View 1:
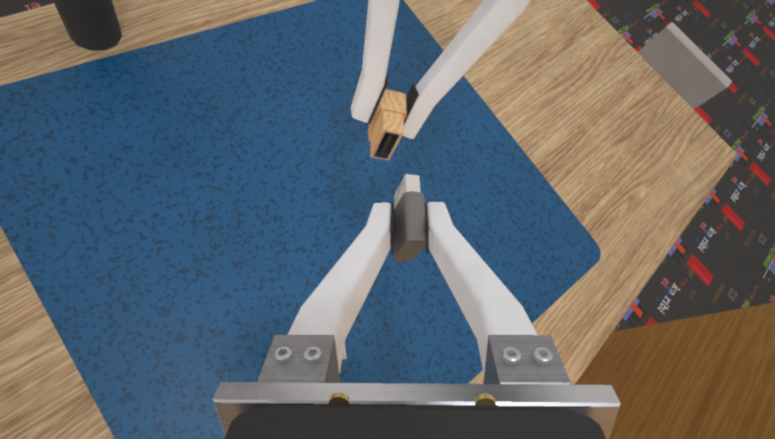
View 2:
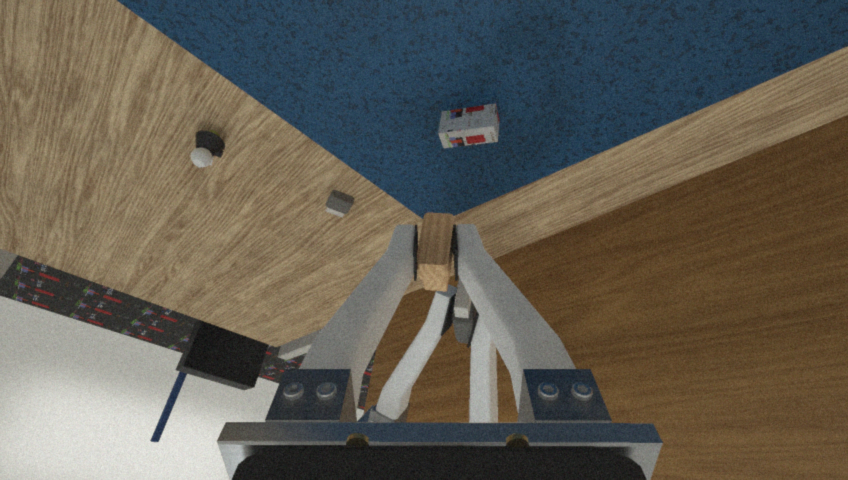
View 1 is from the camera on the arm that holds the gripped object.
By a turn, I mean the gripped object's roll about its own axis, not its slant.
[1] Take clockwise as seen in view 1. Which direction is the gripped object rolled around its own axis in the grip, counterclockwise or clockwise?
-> Clockwise
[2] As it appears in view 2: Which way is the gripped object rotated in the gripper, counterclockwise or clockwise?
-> Counterclockwise
